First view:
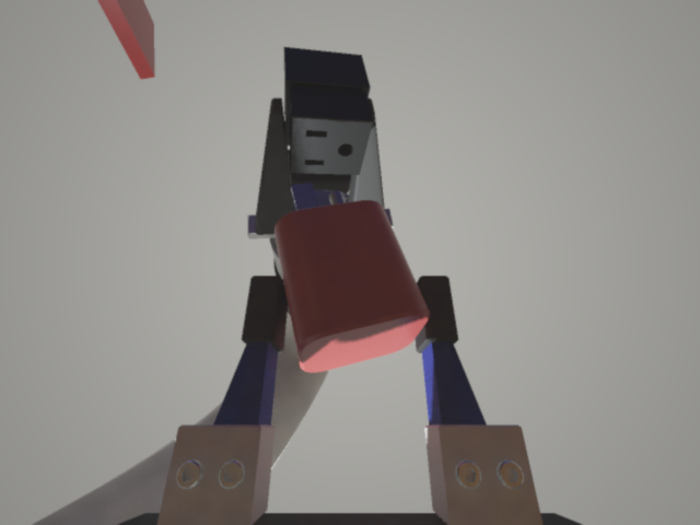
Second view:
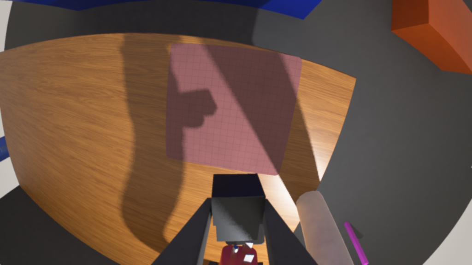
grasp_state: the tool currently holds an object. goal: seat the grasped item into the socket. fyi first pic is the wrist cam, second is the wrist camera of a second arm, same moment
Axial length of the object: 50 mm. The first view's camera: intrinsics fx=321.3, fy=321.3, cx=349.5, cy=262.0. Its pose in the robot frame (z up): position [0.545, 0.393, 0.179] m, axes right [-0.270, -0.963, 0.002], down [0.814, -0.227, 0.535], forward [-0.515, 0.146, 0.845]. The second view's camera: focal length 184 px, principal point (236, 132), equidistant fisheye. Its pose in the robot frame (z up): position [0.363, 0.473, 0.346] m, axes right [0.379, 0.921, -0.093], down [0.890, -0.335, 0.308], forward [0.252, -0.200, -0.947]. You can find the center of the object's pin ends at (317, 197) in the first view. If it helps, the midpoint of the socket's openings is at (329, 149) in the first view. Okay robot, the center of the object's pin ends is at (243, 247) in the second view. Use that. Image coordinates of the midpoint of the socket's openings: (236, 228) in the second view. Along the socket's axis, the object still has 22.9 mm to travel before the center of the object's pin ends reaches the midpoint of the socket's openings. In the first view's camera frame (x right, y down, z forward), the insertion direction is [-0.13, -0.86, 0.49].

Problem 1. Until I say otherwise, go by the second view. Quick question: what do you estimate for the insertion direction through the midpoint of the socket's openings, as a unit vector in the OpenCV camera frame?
[0.02, -0.96, -0.26]
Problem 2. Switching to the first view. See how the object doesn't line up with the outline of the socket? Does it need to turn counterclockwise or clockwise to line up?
clockwise
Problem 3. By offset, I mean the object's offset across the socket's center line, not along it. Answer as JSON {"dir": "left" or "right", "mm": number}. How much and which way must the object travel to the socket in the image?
{"dir": "right", "mm": 6.0}
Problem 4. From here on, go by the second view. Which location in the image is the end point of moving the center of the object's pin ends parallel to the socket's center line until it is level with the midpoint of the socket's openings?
(244, 228)
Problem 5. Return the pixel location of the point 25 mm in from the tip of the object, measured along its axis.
(238, 262)
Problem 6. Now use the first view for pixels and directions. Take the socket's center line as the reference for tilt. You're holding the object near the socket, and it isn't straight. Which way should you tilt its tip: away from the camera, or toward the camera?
toward
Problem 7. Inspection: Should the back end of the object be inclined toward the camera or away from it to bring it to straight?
The back end should be inclined 2° away from the camera.
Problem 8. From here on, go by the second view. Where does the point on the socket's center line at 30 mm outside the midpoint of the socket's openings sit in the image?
(235, 253)
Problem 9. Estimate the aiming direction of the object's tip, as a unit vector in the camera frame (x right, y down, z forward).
[0.16, -0.94, -0.31]
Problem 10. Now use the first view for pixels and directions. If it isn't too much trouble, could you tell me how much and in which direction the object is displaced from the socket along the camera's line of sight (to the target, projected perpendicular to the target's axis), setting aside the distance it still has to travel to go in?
1.2 mm toward the camera
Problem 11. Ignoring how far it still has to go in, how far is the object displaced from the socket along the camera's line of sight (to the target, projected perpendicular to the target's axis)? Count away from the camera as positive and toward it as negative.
-1.2 mm
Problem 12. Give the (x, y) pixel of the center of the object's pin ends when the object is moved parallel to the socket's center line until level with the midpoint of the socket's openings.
(312, 148)
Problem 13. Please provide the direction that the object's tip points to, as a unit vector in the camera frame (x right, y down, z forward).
[-0.27, -0.82, 0.51]
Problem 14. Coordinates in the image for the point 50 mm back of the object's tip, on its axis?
(363, 345)
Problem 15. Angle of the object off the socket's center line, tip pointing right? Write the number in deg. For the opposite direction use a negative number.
-8
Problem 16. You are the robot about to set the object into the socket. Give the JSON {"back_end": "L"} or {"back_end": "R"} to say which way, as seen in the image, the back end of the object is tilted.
{"back_end": "R"}
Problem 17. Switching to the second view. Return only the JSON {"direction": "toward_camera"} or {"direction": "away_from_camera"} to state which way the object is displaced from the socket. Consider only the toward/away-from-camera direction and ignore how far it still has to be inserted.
{"direction": "away_from_camera"}
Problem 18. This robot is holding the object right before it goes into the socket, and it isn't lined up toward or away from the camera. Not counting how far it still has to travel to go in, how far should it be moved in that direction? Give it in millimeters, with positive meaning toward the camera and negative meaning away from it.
+0.8 mm
